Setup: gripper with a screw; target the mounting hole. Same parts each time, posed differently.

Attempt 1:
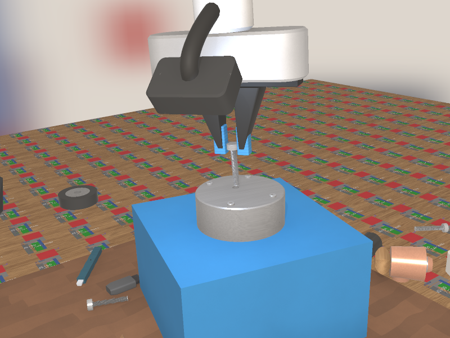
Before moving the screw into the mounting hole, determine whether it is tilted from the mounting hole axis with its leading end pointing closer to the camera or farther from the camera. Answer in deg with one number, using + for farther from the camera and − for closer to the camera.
-1
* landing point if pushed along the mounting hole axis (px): (236, 187)
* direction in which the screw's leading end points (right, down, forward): [0.10, 0.94, 0.32]

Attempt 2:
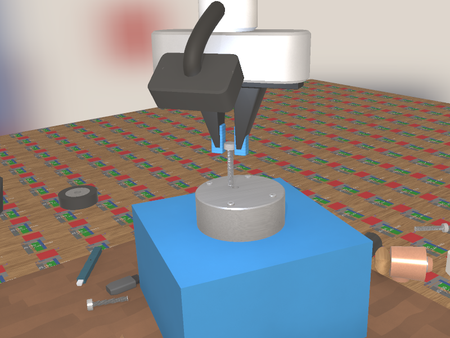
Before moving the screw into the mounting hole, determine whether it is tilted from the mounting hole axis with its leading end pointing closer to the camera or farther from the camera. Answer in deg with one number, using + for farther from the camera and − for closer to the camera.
-2
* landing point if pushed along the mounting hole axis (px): (230, 186)
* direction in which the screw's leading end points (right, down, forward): [0.02, 0.95, 0.31]

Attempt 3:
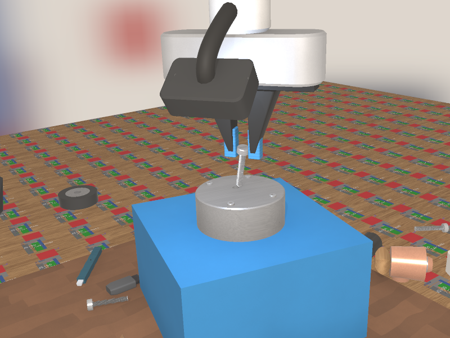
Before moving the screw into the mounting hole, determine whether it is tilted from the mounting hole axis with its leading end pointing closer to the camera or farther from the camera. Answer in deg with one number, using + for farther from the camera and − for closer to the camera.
+14
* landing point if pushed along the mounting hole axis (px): (239, 187)
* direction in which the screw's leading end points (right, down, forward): [-0.09, 0.83, 0.55]

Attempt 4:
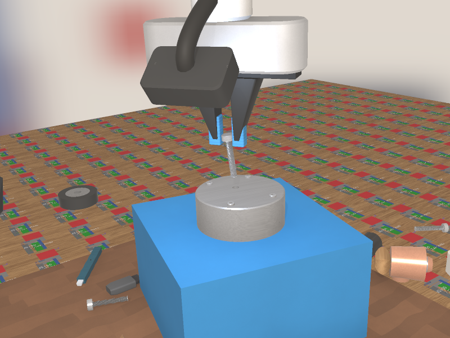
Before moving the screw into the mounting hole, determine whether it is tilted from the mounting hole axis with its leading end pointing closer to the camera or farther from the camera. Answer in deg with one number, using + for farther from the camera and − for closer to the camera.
0
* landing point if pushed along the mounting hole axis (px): (234, 188)
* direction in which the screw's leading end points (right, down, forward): [0.15, 0.93, 0.33]

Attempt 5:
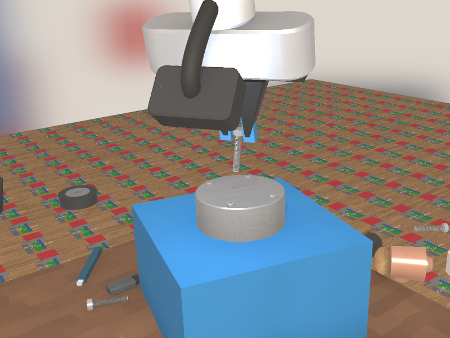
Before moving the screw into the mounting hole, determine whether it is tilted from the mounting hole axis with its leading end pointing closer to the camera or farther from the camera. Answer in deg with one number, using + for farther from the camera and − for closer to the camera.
+2
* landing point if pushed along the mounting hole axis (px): (236, 186)
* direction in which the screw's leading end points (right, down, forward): [-0.07, 0.93, 0.37]
